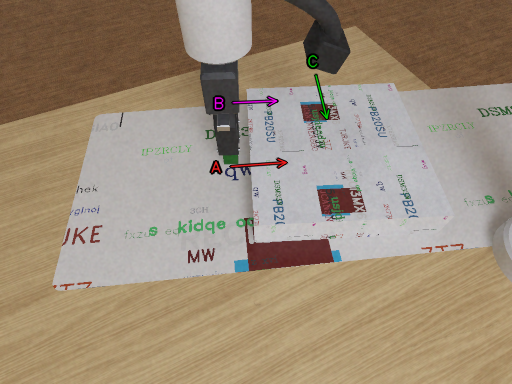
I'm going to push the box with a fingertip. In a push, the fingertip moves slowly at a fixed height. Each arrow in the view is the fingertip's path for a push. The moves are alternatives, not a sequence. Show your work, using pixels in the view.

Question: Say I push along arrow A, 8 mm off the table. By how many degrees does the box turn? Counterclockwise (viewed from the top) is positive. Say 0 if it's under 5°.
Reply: Center of mass: (332, 153)
Path: (230, 166) to (285, 162)
The line of the push goes through the center of mass.
That leaves almost no lever to turn it.
Answer: 0

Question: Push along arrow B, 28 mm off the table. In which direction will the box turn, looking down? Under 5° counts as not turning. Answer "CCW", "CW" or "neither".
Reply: Center of mass: (332, 153)
Path: (232, 102) to (276, 101)
Looking along the push, its line passes 80 mm left of the center of mass.
Pushing on the left turns it clockwise.
Answer: CW
